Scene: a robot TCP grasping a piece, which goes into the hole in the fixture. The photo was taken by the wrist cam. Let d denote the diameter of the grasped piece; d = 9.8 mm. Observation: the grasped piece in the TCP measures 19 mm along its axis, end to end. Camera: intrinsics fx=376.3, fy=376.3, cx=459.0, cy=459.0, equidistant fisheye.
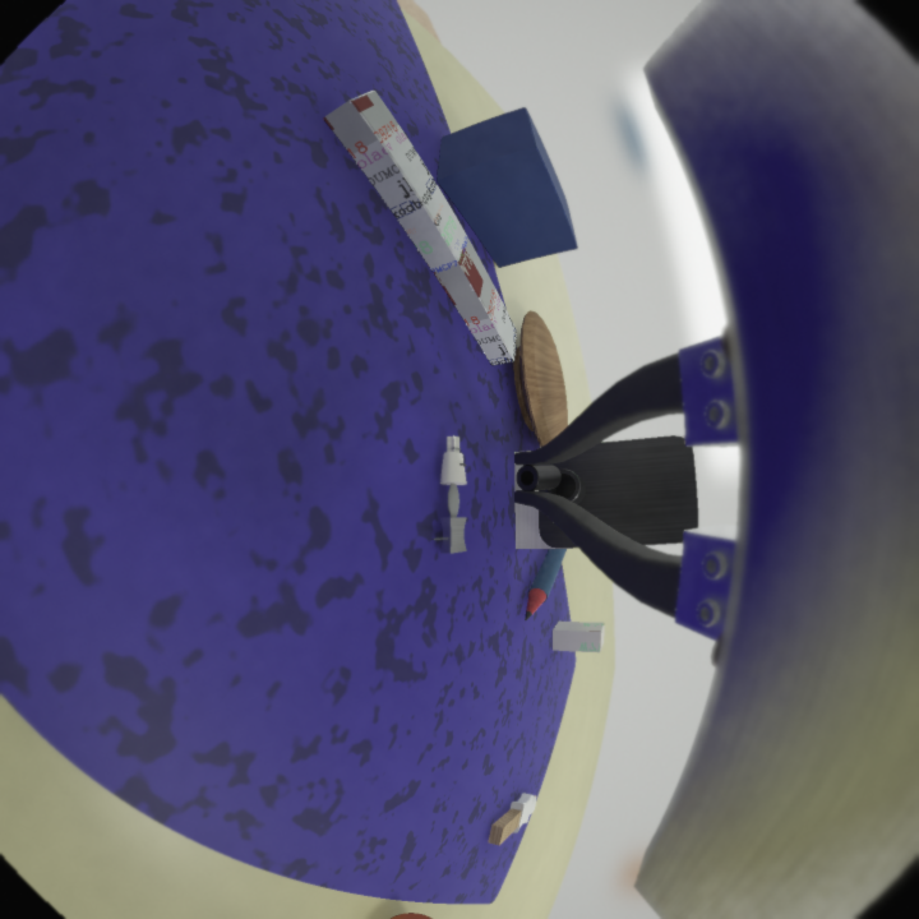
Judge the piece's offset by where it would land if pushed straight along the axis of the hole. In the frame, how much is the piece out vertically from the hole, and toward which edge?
3.7 mm, toward the top edge
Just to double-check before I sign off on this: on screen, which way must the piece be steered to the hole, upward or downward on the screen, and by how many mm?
Downward, 3.7 mm
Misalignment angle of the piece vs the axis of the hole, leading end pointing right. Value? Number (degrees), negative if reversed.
12
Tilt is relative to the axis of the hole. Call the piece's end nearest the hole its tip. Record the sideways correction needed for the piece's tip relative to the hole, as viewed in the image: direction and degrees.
Left, 12°
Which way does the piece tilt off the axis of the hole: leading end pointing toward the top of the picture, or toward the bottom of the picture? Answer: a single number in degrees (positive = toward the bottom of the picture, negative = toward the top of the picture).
-8
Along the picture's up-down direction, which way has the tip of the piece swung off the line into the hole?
Upward
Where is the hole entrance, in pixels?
x=563, y=486
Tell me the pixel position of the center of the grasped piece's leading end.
x=550, y=477
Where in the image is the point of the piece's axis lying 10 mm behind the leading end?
x=539, y=477
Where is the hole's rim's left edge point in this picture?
x=550, y=487
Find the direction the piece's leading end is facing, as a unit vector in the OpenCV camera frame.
[0.64, 0.02, 0.77]
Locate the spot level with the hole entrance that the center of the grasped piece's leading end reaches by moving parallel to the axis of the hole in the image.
x=552, y=478
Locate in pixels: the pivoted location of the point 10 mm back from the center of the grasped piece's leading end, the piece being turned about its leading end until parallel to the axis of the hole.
x=544, y=473
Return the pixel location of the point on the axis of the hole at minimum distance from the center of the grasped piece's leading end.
x=561, y=485
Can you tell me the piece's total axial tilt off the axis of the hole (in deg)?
15
